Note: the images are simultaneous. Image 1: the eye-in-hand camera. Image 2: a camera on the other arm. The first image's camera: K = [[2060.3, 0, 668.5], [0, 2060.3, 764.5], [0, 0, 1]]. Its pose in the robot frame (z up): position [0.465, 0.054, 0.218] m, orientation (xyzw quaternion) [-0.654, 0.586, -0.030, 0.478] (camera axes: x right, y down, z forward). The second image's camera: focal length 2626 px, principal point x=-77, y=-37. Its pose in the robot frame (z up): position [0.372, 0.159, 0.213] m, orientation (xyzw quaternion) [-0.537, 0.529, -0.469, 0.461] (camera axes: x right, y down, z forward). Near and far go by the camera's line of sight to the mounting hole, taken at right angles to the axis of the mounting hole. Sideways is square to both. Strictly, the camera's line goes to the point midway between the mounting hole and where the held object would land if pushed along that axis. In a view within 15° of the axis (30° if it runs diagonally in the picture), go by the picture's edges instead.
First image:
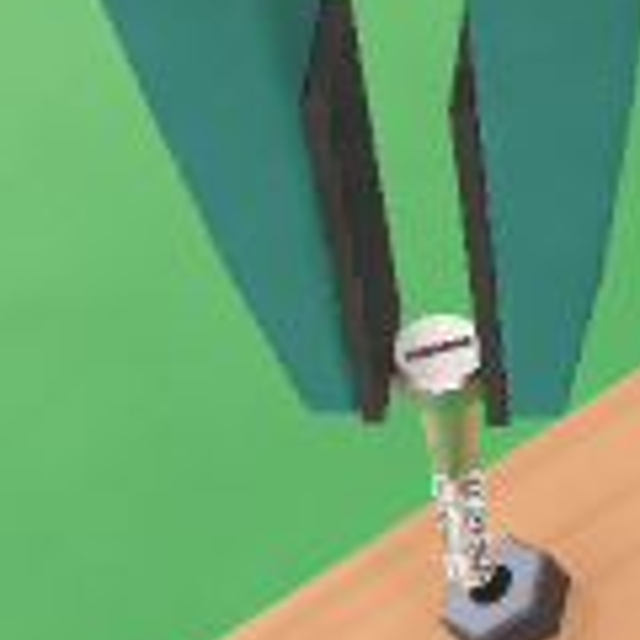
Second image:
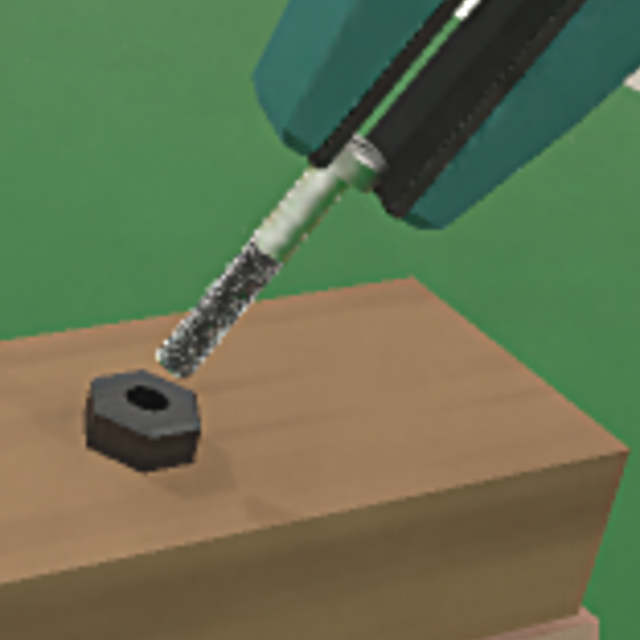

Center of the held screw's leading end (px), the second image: x=171, y=366
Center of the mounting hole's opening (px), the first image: x=491, y=585
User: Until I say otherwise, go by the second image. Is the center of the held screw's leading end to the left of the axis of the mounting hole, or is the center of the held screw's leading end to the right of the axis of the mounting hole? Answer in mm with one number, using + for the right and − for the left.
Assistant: 1.1
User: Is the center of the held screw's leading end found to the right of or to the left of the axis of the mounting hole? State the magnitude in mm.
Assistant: Right, 1.1 mm
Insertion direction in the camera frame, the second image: [-0.17, 0.91, 0.38]
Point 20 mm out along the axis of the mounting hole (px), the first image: x=315, y=404
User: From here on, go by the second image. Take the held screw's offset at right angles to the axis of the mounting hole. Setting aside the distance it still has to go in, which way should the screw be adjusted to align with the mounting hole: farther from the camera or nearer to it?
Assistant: Farther
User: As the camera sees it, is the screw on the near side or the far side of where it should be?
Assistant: the near side
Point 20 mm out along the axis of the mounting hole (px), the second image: x=205, y=149
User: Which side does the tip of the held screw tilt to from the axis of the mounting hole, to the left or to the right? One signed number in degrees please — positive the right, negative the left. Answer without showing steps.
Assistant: -25
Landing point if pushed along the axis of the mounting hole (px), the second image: x=161, y=409
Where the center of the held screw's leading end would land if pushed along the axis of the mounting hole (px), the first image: x=499, y=598
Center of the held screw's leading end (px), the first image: x=470, y=570
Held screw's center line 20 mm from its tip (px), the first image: x=440, y=358
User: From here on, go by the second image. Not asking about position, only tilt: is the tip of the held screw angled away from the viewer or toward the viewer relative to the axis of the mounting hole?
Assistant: Toward
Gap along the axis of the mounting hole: 3.5 mm
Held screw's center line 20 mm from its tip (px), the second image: x=350, y=151
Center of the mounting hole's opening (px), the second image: x=147, y=398
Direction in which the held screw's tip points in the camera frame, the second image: [-0.59, 0.77, 0.24]
